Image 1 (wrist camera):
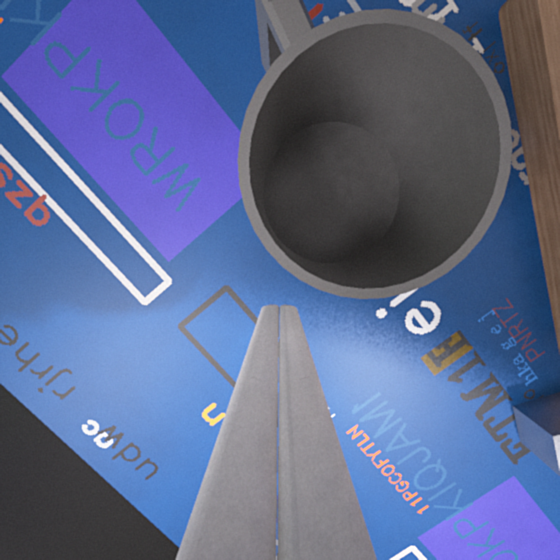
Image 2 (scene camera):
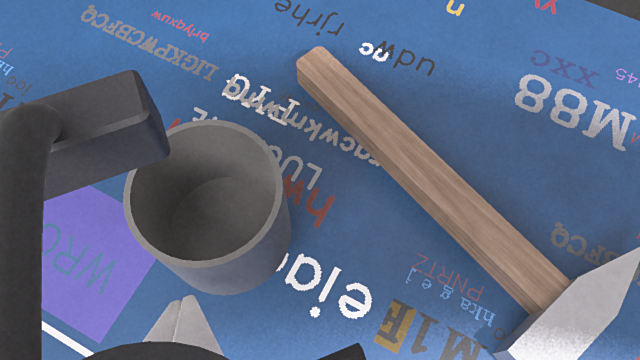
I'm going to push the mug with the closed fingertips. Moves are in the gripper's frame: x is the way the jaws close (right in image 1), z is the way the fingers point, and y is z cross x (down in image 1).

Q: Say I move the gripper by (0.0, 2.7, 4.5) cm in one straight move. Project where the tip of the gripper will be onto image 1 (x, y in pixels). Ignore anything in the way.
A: (279, 287)

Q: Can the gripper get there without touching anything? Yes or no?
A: Yes
